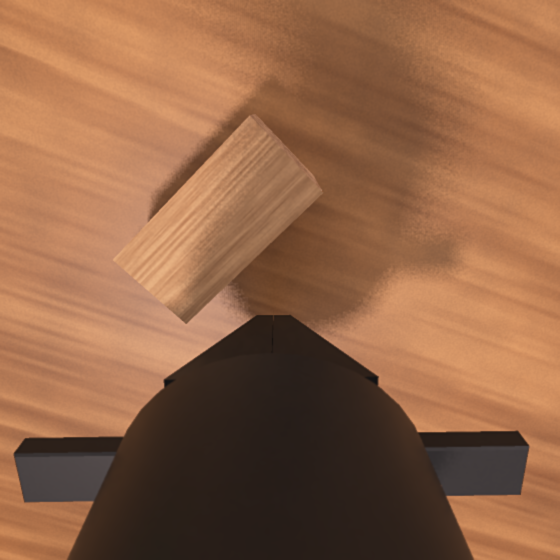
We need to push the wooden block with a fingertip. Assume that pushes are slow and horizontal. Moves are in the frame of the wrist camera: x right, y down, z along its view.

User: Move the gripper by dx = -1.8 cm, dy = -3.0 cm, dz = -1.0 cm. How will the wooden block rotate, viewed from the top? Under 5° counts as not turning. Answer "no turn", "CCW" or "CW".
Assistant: CW

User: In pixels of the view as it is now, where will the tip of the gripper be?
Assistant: (215, 240)

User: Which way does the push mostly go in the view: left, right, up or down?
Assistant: up

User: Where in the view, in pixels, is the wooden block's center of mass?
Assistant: (222, 213)

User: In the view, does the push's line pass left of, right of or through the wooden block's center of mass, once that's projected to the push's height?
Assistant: Left of it

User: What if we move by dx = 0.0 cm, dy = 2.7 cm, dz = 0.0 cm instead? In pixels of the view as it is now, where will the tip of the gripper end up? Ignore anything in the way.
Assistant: (273, 413)
